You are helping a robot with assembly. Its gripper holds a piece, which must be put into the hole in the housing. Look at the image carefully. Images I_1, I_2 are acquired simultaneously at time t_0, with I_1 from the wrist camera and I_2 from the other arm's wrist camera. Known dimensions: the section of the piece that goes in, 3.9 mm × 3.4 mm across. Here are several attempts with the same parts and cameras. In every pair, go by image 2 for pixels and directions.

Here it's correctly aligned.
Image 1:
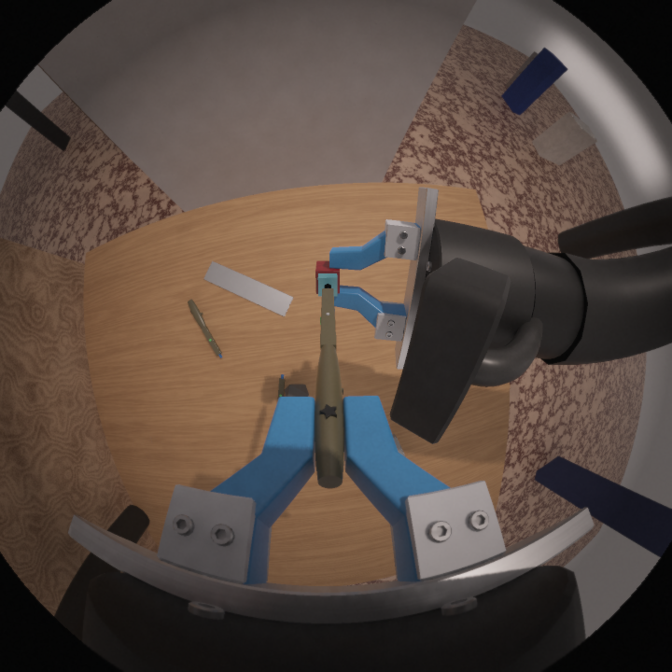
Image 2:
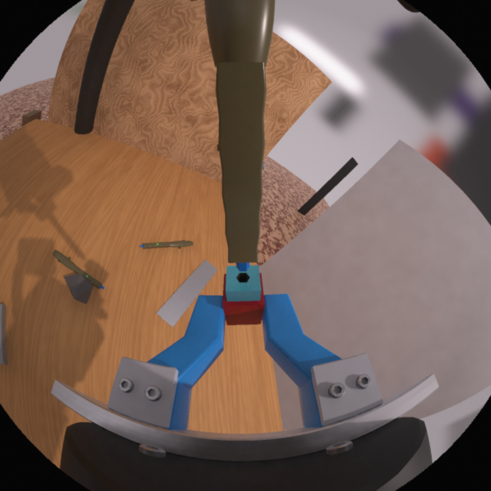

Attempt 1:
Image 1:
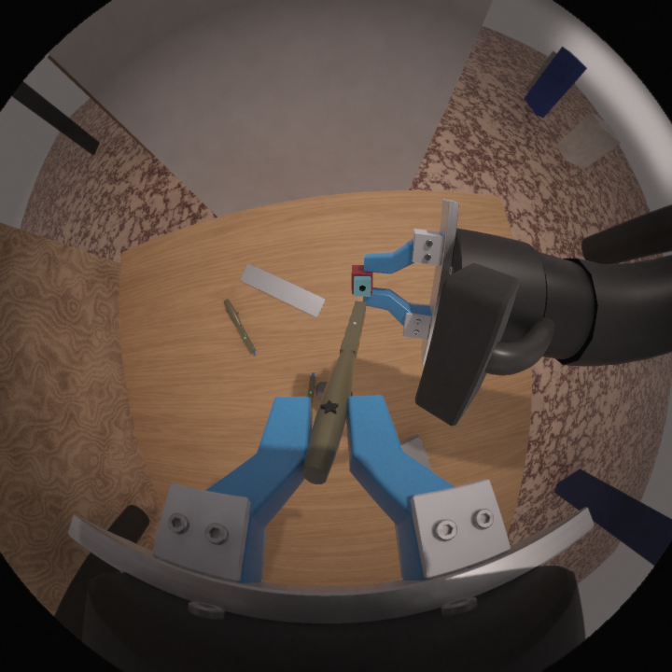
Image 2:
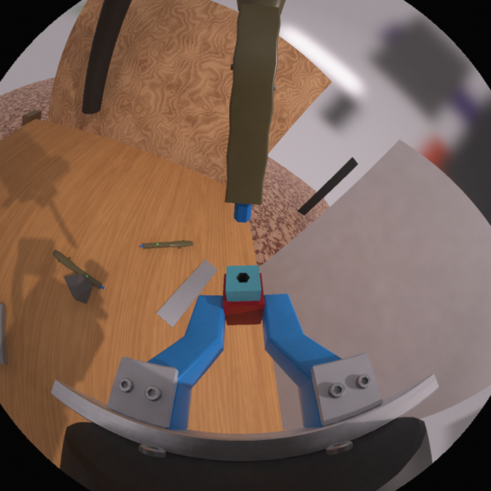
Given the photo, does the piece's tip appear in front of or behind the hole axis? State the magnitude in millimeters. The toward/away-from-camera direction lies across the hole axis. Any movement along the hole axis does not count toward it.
Behind, 1 mm

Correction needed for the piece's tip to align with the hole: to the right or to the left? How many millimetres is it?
0 mm

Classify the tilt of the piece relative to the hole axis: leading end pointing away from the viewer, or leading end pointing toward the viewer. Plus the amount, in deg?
Toward, 6.4°

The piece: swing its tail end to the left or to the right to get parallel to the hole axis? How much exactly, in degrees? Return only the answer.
Left, 4.6°
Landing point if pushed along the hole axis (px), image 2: [242, 274]

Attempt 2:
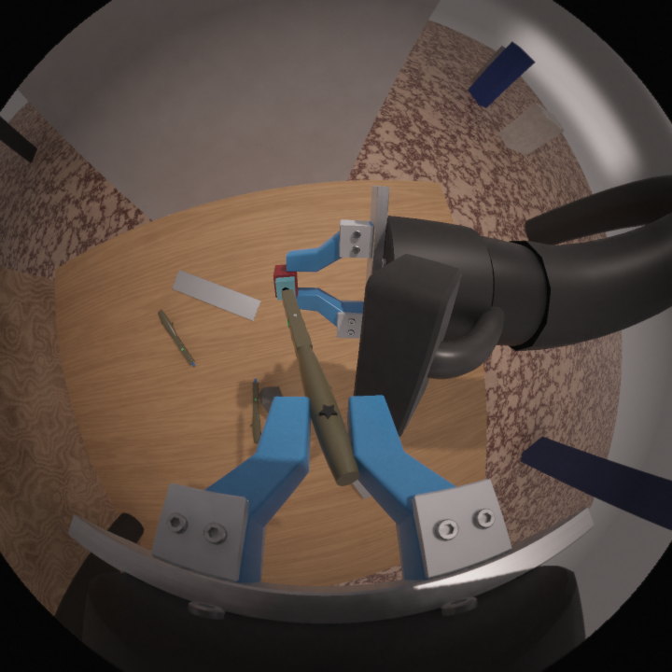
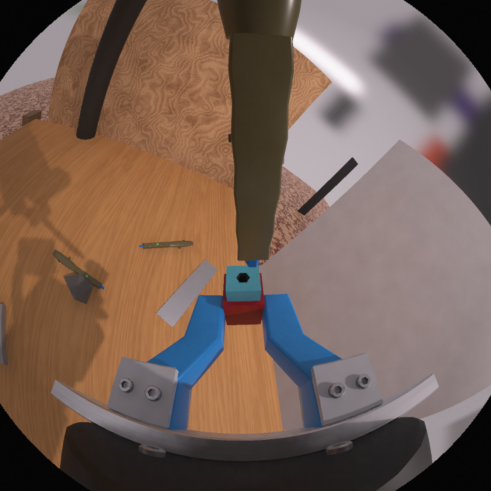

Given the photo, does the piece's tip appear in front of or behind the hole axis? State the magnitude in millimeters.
In front, 1 mm

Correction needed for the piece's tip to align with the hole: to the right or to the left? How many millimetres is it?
Left, 3 mm

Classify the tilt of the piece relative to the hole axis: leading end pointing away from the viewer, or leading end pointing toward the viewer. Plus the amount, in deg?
Away, 8.1°
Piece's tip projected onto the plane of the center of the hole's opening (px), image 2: [251, 279]

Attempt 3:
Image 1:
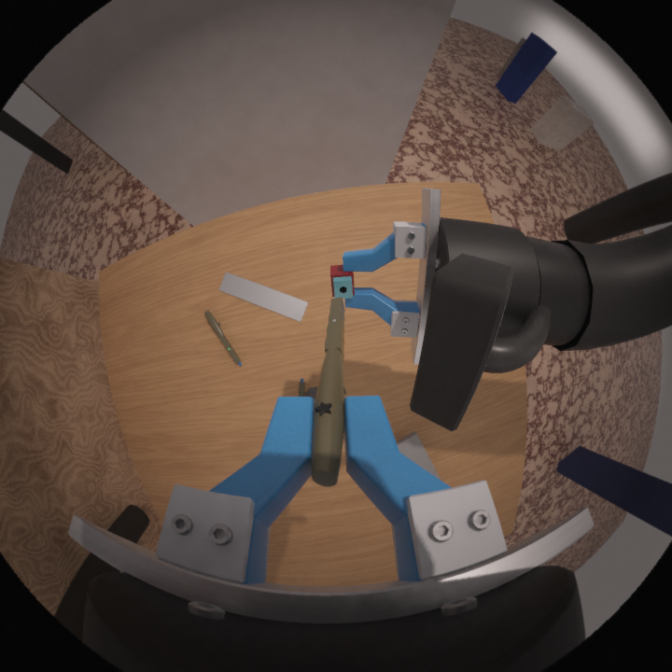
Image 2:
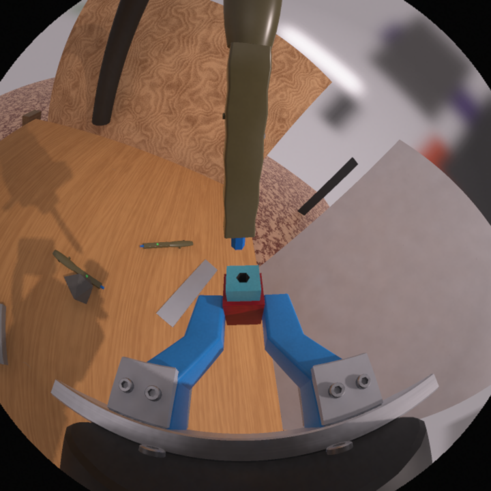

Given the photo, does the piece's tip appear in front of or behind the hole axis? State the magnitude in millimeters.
Behind, 3 mm

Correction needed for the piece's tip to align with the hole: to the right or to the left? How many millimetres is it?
Right, 1 mm

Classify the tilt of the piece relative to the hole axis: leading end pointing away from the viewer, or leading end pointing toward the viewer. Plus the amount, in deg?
Toward, 2.8°

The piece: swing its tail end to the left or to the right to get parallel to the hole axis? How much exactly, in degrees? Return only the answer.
Left, 3.6°
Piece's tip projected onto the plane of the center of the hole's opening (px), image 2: [238, 270]
